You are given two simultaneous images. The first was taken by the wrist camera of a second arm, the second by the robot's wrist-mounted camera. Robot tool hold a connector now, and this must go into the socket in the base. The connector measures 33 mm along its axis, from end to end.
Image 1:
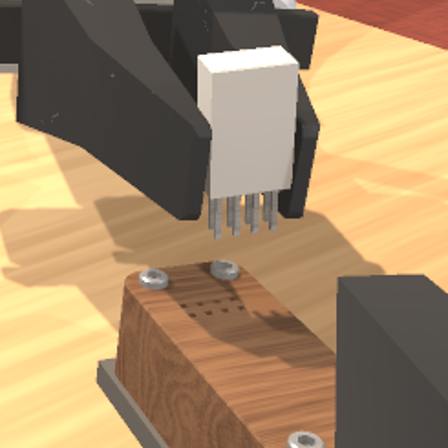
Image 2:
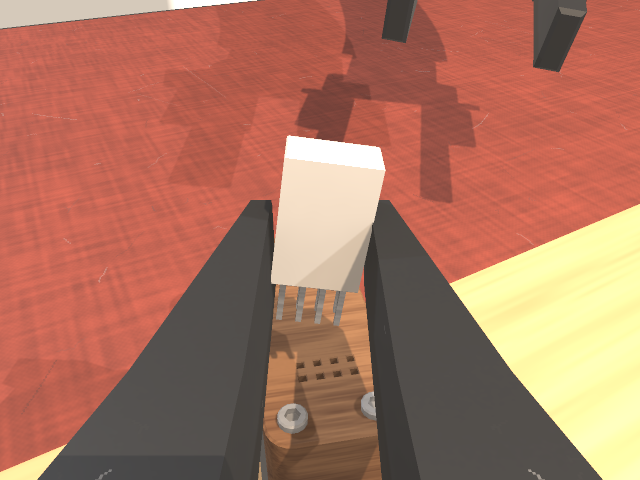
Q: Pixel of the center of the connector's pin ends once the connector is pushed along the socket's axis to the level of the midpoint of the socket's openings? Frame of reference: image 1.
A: (229, 302)
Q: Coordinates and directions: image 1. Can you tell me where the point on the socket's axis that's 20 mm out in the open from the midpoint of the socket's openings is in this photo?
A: (228, 210)
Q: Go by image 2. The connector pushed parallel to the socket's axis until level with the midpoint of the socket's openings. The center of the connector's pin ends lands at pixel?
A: (308, 371)
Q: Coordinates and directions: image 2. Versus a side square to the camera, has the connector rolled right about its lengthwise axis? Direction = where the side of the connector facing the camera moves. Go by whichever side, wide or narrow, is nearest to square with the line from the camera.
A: Yes
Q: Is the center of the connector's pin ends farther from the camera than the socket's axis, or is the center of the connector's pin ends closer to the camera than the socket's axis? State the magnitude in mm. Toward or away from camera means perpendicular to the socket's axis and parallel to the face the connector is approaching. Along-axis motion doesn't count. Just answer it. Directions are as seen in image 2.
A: Closer, 1.0 mm
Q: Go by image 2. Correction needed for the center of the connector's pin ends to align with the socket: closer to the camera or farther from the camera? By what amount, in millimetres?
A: Farther, 1.0 mm
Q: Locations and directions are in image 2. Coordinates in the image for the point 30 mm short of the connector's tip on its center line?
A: (331, 168)
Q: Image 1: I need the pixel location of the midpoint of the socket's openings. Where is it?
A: (213, 306)
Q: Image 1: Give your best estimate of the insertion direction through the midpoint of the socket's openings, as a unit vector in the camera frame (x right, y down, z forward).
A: [-0.10, 0.88, 0.46]
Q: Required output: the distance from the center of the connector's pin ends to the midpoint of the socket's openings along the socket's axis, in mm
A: 15.6 mm
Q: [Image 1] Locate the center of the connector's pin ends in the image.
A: (242, 229)
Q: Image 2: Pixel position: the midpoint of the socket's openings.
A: (327, 367)
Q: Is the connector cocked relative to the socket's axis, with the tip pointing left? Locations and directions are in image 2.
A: Yes
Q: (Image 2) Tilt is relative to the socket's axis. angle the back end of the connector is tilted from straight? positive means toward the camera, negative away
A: -2.1°
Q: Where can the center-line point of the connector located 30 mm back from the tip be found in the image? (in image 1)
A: (247, 74)
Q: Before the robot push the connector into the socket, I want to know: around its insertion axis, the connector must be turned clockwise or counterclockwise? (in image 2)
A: Counterclockwise
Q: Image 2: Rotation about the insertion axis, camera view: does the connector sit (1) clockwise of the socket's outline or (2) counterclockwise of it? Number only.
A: 1
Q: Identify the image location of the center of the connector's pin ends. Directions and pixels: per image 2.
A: (307, 314)
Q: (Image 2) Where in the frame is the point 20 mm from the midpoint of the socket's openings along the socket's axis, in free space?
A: (327, 292)
